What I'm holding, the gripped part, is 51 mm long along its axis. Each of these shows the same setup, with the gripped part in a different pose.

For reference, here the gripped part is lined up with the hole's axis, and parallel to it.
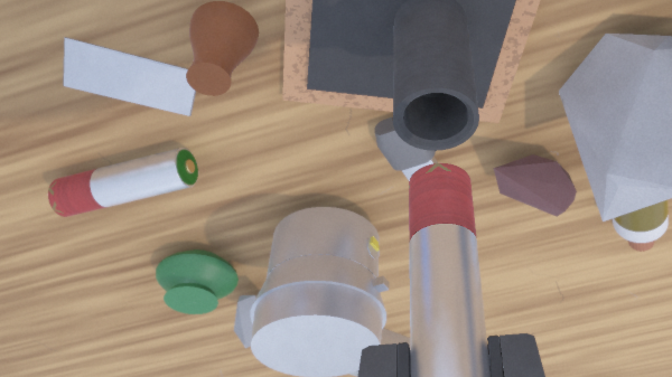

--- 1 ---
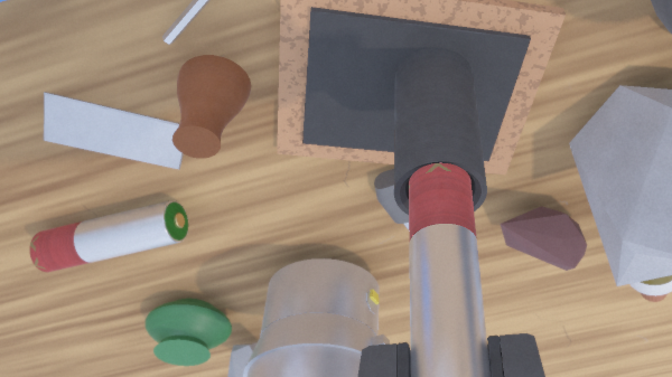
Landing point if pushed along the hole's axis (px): (439, 182)
